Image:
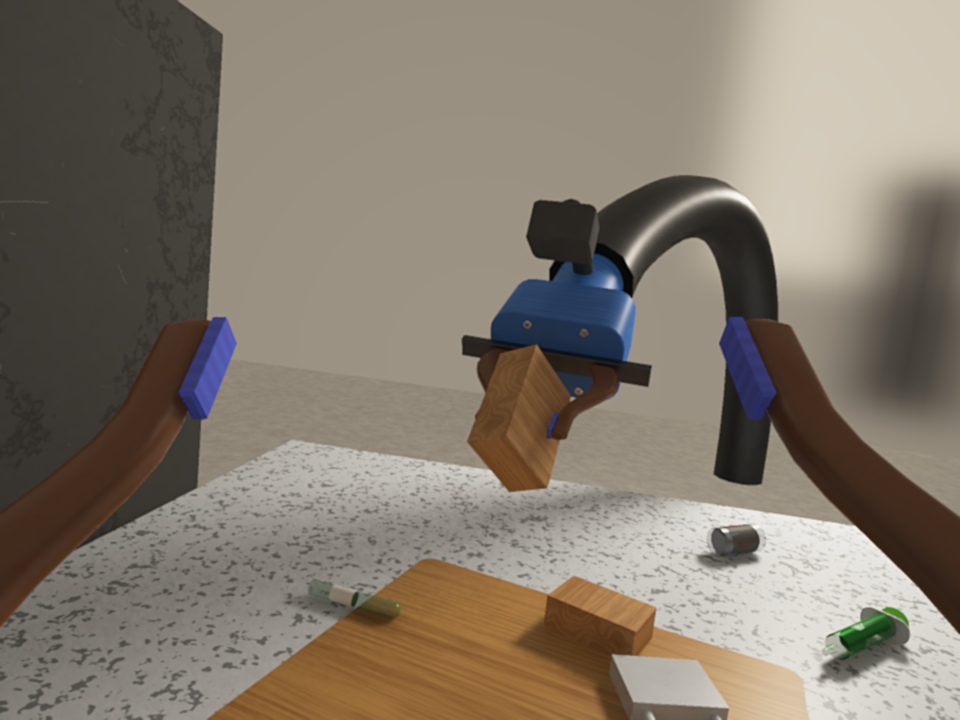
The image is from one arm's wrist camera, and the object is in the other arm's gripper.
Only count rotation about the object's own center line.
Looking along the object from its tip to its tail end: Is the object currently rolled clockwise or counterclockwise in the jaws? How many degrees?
Counterclockwise, 27°
